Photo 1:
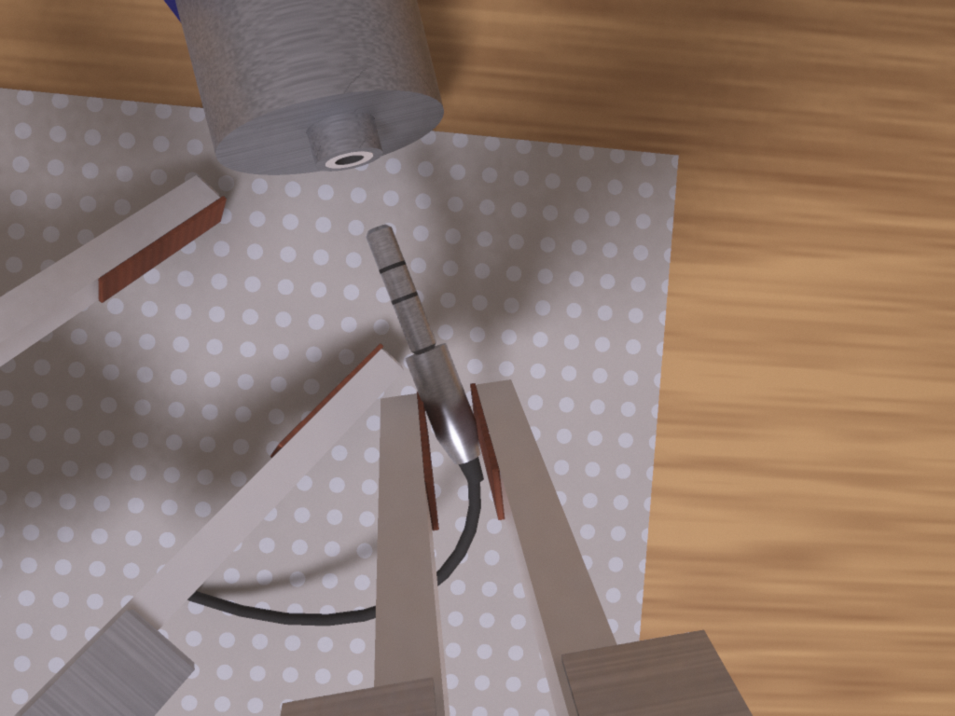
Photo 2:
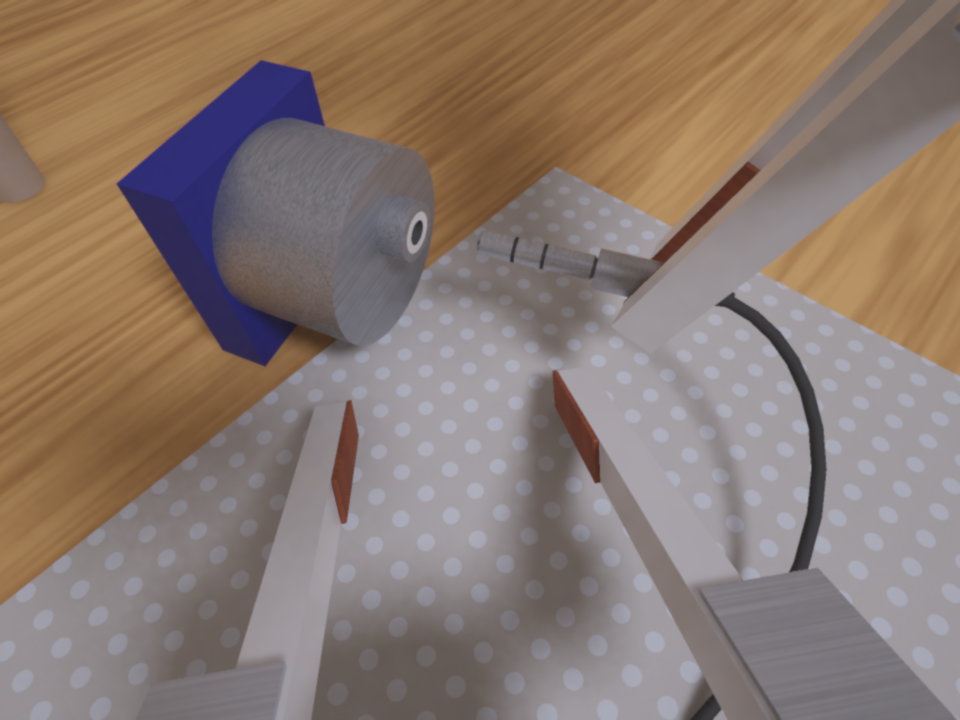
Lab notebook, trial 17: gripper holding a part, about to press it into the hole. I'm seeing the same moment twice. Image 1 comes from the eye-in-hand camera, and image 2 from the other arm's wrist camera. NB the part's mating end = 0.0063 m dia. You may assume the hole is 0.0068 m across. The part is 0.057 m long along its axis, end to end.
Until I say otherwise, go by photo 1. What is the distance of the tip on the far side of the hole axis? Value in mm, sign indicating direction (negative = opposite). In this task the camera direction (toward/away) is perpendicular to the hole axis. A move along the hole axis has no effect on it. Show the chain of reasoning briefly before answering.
Photo 1: tip at [377, 227], hole at [349, 159]
Photo 2: tip at [478, 241], hole at [417, 232]
Let g be the gap along the axis, d the offset away from photo 1's camera, and s the offset to the right in photo 1
s ≈ 2.3 mm
In photo 1 it looks 15.6 mm out along the axis: 0.96 g + 0.26 d = 15.6
In photo 2 it looks -2.3 mm across the axis (down is positive): 0.7 d - 0.72 s = -2.3
Solving: g = 16.5 mm, d = -0.9 mm
So: -0.9

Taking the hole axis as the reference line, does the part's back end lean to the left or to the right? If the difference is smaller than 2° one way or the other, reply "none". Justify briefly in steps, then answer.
Tip at [377, 227]
50 mm back along its center line: [456, 430]
If it were straight, that would be at [430, 440]
The difference has a component of 27.8 px to the right
At about 4.33 px/mm, that's 27.8 / 4.33 = 6.4 mm
Its back end leans asin(6.4 / 50) = 7° that way, so its tip points to the left
So: Right

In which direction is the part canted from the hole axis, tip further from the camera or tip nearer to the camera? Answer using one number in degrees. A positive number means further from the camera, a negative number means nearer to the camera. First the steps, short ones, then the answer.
If it were straight, the part would be seen about 80° from end-on
It's seen about 83° from end-on
Its back end leans 83 - 80 = 3° further from the camera, so its tip points nearer to the camera
So: -3

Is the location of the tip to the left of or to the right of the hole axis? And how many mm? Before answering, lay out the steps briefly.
Tip at [377, 227], hole at [349, 159]
Gap along the axis ≈ 16.5 mm
Pushed straight in, it lands at [359, 156]
Its miss has a component of 10.2 px to the right
Scale that way ≈ 4.45 px/mm
Offset = 10.2 / 4.45 = 2.3 mm
So: 2.3 mm right

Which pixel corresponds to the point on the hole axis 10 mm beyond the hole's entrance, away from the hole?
[360, 203]

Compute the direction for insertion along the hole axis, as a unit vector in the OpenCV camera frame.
[-0.24, -0.97, -0.04]

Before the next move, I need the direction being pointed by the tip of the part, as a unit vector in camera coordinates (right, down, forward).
[-0.36, -0.93, -0.10]

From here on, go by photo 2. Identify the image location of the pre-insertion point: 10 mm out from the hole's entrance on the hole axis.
[452, 243]

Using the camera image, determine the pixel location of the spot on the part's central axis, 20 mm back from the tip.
[556, 259]

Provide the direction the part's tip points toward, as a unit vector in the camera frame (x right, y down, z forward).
[-0.96, -0.25, 0.13]

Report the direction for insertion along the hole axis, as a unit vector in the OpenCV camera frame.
[-0.92, -0.32, 0.25]

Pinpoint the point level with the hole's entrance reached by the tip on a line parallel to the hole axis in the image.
[420, 224]

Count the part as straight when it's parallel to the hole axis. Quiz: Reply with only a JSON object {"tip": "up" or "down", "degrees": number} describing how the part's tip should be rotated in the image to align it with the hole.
{"tip": "up", "degrees": 3}

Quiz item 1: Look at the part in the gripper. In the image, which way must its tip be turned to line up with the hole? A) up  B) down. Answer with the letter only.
A
